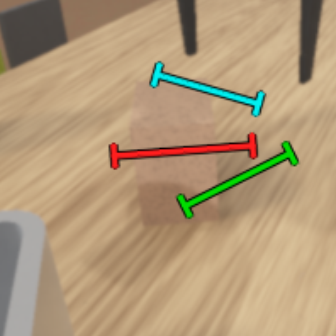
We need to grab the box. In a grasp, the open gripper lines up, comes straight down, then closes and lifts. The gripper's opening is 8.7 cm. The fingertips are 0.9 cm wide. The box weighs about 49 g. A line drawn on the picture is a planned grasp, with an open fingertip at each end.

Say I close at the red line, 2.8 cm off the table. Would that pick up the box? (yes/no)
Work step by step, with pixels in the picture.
Open fingertips: (114, 155) and (252, 145)
Way in: clear.
The fingers overlap it by 3.6 cm from their tips.
Width at the pads: 4.5 cm
Once gripped, the pads press on it head-on.
Weight: about 49 g
Center of mass: (176, 149), 0.5 cm horizontally from the middle of where it's gripped
The pads can hold that.
Answer: yes
